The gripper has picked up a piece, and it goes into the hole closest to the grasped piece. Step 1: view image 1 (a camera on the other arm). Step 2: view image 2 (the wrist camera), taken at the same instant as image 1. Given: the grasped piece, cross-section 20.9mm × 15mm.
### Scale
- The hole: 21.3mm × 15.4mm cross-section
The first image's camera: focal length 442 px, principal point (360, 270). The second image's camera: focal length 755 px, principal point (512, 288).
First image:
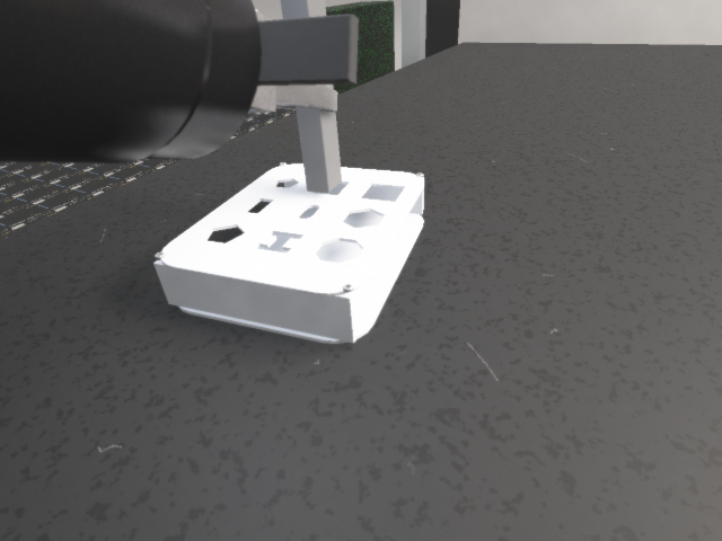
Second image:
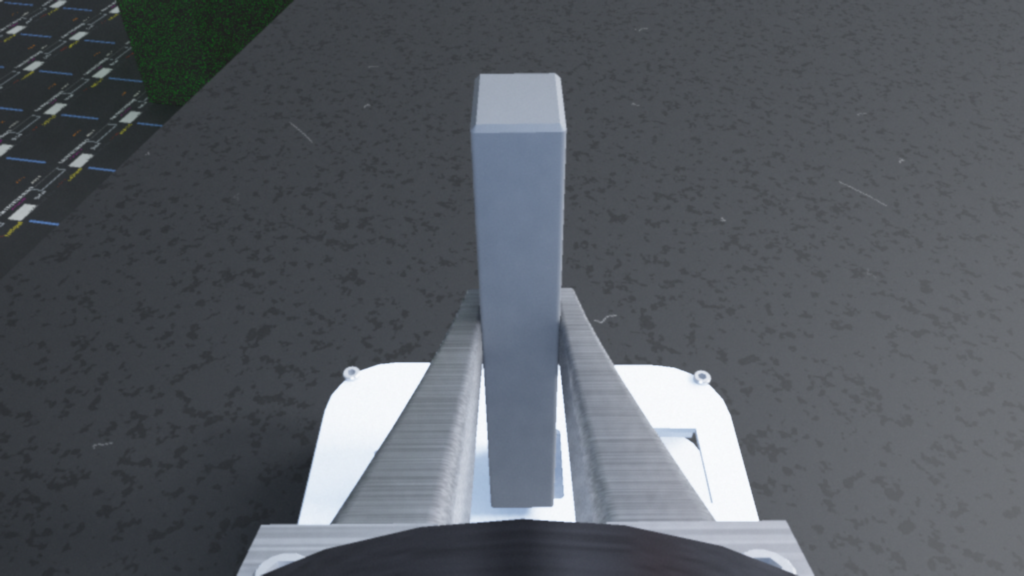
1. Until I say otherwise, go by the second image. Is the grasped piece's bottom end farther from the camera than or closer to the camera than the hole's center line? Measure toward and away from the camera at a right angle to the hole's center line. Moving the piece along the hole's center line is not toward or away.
closer
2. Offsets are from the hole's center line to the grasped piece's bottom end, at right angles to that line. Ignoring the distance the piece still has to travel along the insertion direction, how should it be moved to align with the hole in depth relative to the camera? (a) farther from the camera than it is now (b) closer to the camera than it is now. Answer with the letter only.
a
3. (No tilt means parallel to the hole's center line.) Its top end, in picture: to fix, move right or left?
right
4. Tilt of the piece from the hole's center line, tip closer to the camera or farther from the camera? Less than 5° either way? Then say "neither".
neither
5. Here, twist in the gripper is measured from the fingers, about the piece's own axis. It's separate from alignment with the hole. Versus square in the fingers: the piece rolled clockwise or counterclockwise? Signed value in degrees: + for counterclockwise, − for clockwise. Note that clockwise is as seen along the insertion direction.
0
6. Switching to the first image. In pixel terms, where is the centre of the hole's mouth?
(332, 187)
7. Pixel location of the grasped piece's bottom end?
(325, 186)
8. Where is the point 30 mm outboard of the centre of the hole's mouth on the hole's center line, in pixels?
(328, 139)
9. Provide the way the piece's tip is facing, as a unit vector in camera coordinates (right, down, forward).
[0.07, 0.86, 0.51]
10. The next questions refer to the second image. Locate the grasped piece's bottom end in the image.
(522, 474)
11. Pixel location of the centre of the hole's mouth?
(532, 462)
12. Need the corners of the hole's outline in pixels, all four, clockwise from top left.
(502, 428), (560, 429), (564, 499), (501, 498)
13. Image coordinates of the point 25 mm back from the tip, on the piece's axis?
(521, 405)
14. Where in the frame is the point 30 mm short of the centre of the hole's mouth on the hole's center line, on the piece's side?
(536, 384)
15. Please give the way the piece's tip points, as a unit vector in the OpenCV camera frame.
[0.02, 0.78, 0.63]
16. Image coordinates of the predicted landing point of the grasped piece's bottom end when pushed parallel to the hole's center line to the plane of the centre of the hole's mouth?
(521, 479)
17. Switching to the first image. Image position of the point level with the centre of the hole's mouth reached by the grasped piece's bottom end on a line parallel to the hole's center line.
(325, 190)
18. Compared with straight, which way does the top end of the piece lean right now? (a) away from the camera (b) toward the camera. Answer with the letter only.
a
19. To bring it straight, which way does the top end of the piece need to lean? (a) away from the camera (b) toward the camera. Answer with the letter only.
b
